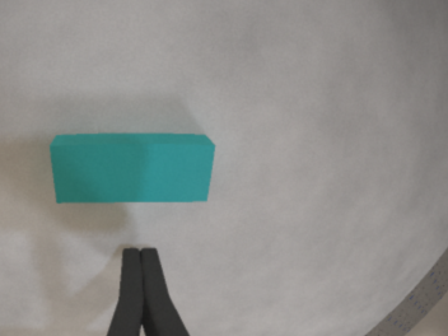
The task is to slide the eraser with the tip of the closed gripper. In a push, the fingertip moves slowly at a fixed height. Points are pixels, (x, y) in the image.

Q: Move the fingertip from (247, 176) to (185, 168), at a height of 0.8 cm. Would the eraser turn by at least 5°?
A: No.
